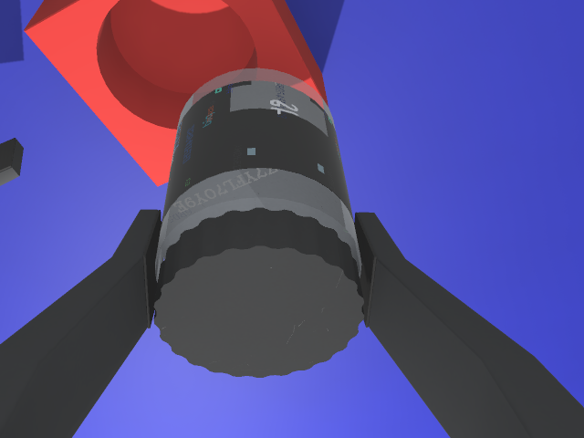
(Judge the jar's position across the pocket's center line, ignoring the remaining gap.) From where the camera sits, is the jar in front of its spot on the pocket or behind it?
behind

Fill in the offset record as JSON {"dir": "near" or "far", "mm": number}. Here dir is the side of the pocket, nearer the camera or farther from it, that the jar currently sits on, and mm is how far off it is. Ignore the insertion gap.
{"dir": "far", "mm": 11.4}

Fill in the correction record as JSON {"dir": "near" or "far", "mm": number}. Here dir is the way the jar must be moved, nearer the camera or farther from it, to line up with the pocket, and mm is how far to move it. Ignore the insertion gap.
{"dir": "near", "mm": 11.4}

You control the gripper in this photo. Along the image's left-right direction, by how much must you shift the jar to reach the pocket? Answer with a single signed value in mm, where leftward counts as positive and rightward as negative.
+28.2 mm
